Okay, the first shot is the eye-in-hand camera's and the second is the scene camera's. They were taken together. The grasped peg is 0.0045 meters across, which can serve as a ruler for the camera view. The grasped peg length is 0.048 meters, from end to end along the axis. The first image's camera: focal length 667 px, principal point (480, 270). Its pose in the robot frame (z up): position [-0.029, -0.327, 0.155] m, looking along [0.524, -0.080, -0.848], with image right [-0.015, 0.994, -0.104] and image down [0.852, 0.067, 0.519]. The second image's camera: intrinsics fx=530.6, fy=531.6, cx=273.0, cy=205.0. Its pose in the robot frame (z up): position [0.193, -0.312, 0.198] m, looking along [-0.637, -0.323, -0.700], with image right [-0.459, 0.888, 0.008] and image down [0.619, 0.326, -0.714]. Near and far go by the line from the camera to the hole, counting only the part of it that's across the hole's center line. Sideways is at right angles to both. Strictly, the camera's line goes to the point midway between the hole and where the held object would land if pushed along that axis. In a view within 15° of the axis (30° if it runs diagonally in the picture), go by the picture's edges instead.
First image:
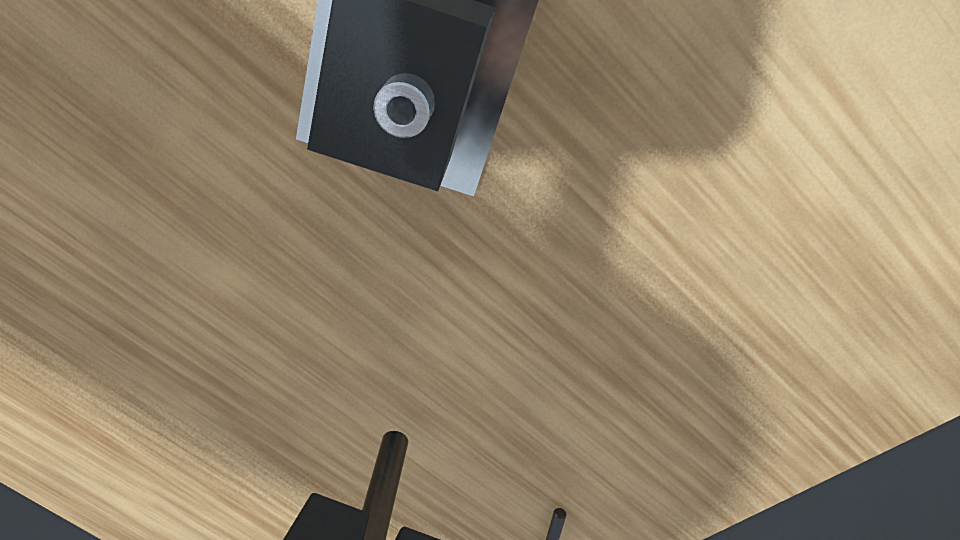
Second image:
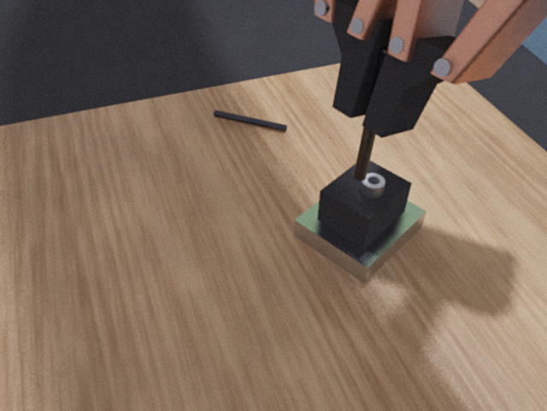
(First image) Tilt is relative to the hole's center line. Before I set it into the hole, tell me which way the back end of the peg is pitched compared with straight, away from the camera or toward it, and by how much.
Toward the camera by 3°

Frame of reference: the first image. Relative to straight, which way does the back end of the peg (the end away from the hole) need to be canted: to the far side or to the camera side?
Far side

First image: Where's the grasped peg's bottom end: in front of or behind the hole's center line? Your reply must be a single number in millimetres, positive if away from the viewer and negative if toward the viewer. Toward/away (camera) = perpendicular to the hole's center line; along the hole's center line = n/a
40

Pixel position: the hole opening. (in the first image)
(401, 111)

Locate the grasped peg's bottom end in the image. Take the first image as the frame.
(395, 438)

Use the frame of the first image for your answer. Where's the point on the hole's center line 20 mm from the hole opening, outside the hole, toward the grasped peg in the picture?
(375, 151)

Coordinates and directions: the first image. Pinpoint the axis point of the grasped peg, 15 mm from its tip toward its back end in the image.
(377, 508)

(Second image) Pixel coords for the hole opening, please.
(373, 180)

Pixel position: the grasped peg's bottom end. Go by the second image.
(359, 178)

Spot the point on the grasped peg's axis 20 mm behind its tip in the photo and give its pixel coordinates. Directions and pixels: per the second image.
(369, 130)

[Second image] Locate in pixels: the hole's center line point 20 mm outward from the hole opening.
(380, 145)

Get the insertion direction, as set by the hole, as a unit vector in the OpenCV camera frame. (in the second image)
[-0.01, 0.71, 0.70]

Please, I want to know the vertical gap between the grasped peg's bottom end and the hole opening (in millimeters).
38

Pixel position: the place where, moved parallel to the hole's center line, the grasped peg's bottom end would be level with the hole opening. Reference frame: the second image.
(347, 249)

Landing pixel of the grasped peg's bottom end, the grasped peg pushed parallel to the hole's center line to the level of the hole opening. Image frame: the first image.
(432, 310)

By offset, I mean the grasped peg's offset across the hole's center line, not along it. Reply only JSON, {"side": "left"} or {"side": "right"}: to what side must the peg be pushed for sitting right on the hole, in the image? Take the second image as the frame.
{"side": "right"}

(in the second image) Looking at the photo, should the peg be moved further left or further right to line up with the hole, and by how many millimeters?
Further right, 6 mm
